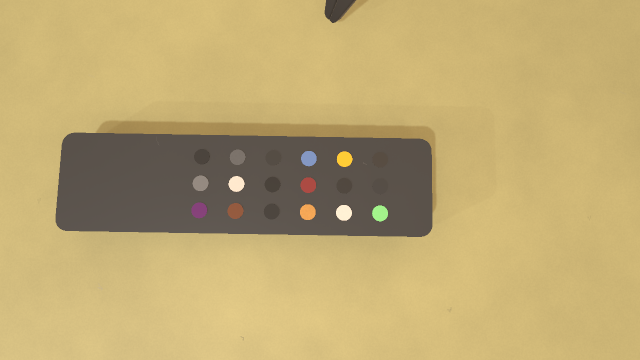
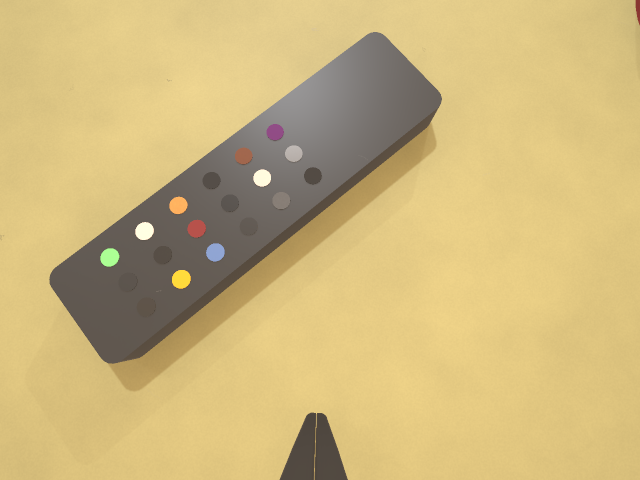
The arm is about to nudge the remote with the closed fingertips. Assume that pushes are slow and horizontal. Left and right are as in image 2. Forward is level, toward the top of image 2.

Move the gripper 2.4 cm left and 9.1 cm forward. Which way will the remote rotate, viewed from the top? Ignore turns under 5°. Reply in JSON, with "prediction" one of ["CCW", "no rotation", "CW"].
{"prediction": "no rotation"}

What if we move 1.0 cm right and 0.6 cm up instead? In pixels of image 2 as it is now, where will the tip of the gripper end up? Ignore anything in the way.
[344, 421]

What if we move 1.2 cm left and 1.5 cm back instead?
[284, 462]
